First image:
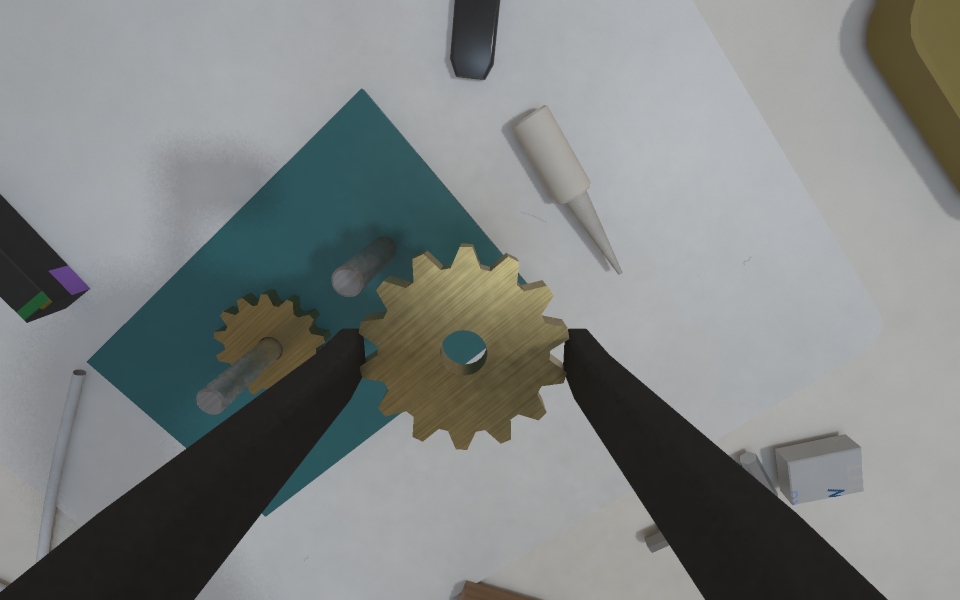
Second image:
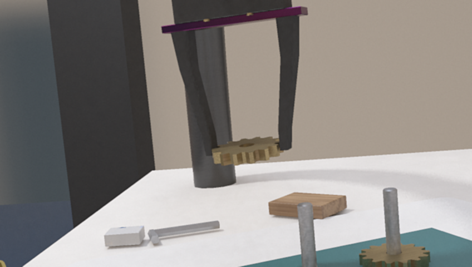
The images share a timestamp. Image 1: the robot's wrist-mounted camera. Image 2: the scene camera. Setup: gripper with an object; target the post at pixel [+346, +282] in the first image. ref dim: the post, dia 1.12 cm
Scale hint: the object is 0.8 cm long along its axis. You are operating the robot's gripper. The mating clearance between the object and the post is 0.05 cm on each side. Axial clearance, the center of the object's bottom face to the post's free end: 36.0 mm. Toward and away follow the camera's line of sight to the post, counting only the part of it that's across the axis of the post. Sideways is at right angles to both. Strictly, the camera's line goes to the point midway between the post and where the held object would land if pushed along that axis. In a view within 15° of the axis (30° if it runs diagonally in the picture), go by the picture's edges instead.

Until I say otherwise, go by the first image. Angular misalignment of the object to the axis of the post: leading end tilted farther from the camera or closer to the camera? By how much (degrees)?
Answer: 5.6° farther

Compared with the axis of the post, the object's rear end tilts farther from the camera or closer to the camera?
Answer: Closer

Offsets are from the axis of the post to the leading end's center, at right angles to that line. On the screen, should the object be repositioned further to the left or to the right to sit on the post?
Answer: It should be repositioned further to the left.

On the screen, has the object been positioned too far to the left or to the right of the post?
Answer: It has been positioned too far to the right.
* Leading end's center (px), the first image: (464, 343)
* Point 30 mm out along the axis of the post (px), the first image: (315, 310)
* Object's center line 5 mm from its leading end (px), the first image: (464, 348)
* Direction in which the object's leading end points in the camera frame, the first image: [0.00, -0.21, 0.98]
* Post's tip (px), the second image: (304, 203)
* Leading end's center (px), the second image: (248, 155)
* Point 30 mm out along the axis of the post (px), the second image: (301, 163)
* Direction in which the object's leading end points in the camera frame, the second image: [0.15, 0.97, 0.19]
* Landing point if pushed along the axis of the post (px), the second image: (252, 202)
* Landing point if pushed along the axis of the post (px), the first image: (471, 302)

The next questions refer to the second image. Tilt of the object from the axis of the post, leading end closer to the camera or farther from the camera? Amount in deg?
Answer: 4.6° farther

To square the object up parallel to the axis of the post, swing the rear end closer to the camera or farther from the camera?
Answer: Farther

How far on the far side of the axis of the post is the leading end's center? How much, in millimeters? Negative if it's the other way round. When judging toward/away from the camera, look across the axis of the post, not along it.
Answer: 19.1

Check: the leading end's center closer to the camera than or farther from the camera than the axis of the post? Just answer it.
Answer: Farther
